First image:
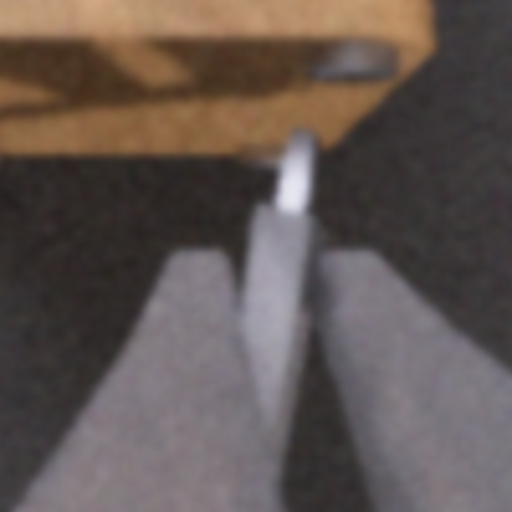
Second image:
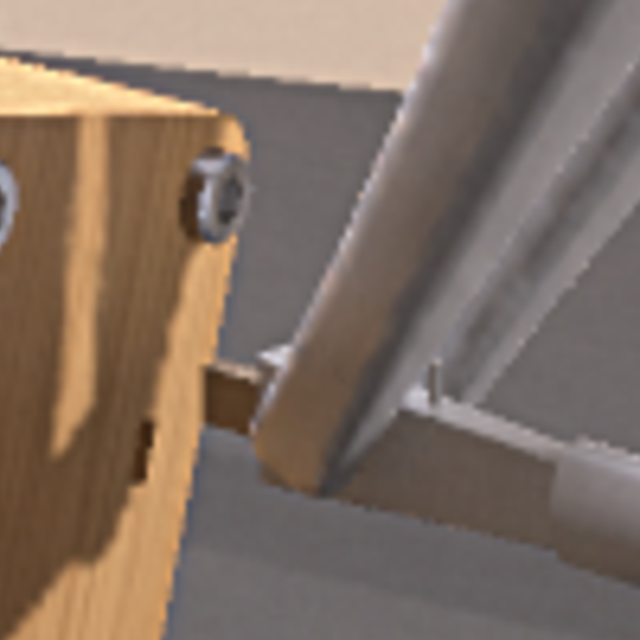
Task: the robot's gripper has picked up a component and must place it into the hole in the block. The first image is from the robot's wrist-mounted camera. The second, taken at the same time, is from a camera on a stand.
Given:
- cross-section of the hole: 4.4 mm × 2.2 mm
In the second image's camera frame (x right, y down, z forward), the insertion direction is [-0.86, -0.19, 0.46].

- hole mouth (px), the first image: (297, 87)
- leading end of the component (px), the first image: (307, 133)
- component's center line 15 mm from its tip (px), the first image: (269, 352)
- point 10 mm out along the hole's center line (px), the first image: (303, 225)
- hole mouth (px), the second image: (143, 452)
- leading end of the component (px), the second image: (210, 390)
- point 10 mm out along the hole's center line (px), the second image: (277, 490)
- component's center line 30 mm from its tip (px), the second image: (578, 503)
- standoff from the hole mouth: 4 mm
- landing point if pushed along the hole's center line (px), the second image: (156, 376)
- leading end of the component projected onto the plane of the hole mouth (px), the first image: (304, 76)

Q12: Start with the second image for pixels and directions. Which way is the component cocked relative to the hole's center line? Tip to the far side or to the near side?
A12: far side

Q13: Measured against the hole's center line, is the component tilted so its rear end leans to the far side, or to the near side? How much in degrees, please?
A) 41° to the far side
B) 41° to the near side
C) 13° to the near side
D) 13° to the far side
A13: C

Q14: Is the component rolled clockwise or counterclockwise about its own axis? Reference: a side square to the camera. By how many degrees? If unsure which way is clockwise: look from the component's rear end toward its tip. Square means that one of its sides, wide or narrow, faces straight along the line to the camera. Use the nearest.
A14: Hard to tell from this view: probably between 11° counterclockwise and 60° counterclockwise. A closer look or another angle would help.

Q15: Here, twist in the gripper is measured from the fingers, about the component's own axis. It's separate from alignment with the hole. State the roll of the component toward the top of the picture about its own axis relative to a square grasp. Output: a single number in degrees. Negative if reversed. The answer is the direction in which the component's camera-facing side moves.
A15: -14

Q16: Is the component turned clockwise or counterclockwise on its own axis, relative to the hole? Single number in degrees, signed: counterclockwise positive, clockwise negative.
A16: +14
